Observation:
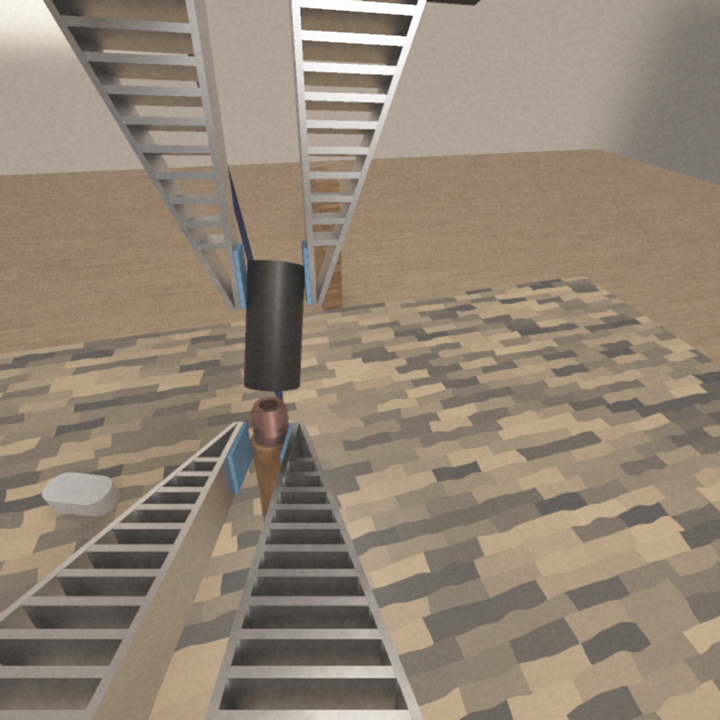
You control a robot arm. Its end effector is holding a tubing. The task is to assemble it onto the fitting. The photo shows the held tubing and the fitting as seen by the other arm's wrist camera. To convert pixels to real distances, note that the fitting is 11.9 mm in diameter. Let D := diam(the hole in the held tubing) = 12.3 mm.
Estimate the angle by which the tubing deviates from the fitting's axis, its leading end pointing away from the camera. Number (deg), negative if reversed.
-19.1

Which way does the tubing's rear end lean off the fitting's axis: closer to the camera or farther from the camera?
farther

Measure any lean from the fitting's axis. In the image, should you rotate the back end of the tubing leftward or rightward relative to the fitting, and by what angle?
Leftward, 8.9°

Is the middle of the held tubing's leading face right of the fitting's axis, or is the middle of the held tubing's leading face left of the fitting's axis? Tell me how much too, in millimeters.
right, 1.9 mm

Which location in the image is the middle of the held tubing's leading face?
(272, 386)

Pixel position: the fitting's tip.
(268, 404)

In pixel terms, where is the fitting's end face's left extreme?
(253, 406)

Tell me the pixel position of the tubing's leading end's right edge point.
(300, 386)

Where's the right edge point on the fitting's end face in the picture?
(283, 401)

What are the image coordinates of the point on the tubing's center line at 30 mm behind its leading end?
(275, 289)

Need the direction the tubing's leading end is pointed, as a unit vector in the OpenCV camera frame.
[-0.06, 0.99, 0.09]

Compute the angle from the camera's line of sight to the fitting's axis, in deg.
58.4 degrees

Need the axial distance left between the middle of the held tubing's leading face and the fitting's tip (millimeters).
6.0 mm

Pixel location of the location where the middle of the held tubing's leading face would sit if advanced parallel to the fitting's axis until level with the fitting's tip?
(274, 402)
